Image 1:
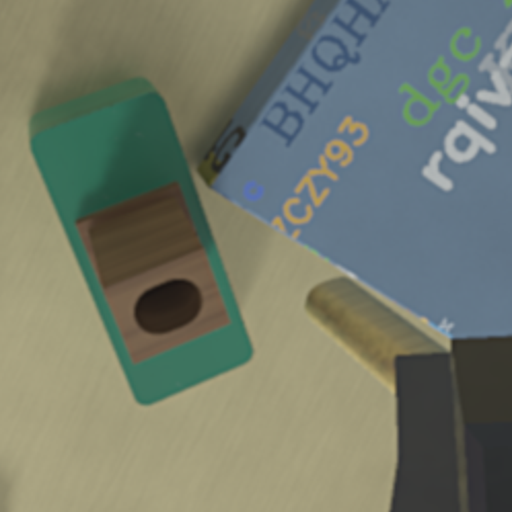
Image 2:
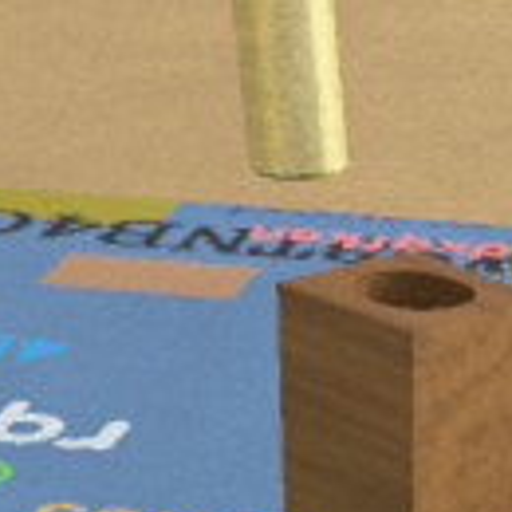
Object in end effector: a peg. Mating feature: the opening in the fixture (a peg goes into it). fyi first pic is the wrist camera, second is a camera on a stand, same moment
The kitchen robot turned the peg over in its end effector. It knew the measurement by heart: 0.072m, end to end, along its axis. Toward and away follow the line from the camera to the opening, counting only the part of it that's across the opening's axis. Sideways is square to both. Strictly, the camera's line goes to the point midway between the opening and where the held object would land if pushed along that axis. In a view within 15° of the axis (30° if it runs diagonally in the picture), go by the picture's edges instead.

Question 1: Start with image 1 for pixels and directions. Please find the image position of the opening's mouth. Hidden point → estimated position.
(168,306)
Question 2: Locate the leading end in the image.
(329,298)
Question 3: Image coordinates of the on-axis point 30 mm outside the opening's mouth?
(199,384)
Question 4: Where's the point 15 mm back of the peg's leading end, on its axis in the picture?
(366,327)
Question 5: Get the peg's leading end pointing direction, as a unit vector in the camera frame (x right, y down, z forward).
[-0.42, -0.21, 0.89]
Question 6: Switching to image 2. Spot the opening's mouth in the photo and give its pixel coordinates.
(411,289)
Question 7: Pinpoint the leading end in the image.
(299,173)
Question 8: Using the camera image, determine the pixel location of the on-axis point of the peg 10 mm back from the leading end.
(289,75)
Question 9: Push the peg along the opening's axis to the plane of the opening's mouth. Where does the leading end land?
(300,202)
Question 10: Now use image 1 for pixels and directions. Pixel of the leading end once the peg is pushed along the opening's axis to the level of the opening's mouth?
(324,292)
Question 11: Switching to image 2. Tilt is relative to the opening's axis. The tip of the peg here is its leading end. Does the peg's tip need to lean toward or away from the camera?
It needs to lean away from the camera.
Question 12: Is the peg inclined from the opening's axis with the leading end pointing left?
no
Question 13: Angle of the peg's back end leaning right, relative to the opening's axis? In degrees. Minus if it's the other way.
-4
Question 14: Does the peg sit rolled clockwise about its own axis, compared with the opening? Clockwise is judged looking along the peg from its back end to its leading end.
yes
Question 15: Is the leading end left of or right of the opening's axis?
left
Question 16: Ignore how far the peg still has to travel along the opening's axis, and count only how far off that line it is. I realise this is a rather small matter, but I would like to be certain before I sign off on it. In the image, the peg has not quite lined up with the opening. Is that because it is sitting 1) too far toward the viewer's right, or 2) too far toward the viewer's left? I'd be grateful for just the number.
2
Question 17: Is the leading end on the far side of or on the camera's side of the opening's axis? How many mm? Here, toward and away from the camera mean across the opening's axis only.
29.7 mm to the far side
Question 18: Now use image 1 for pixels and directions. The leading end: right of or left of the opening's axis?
right
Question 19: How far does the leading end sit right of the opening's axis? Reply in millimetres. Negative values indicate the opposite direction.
+27.6
